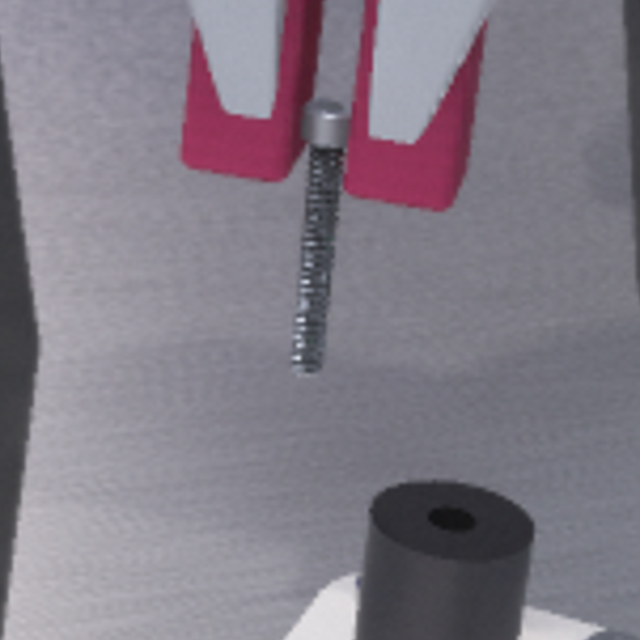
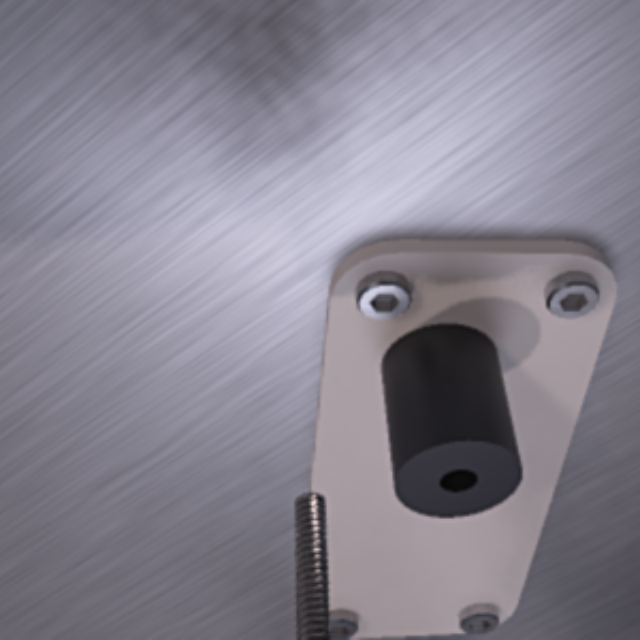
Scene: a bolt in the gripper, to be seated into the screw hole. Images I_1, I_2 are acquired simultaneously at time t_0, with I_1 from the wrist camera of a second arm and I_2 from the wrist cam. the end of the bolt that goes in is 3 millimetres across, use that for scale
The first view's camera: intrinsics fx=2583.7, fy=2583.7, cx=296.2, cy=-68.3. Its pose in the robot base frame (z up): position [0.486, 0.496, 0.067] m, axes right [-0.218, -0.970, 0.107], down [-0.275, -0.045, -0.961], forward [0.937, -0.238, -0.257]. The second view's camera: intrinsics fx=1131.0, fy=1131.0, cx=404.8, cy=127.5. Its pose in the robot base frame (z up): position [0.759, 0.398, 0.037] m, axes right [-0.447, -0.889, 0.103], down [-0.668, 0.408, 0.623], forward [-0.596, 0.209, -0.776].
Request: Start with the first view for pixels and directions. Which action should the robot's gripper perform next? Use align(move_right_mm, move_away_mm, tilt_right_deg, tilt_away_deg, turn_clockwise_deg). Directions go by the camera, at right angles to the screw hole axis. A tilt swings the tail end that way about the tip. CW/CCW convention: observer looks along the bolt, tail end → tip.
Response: align(13.4, -10.8, 1, 0, 0)
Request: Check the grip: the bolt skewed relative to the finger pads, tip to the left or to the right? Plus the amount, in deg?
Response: right, 1°
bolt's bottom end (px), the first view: [305, 369]
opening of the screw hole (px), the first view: [452, 519]
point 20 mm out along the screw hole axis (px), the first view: [483, 288]
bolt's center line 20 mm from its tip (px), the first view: [327, 144]
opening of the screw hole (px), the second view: [458, 480]
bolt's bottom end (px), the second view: [310, 500]
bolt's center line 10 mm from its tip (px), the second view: [312, 603]
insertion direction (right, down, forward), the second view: [-0.10, -0.62, 0.78]
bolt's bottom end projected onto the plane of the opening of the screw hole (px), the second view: [307, 443]
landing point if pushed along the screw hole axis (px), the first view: [297, 437]
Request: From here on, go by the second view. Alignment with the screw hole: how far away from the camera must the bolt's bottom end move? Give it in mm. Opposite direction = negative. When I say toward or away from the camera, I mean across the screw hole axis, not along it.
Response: 9.3
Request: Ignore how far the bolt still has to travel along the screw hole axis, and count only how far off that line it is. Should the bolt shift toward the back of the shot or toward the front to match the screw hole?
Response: Toward the back
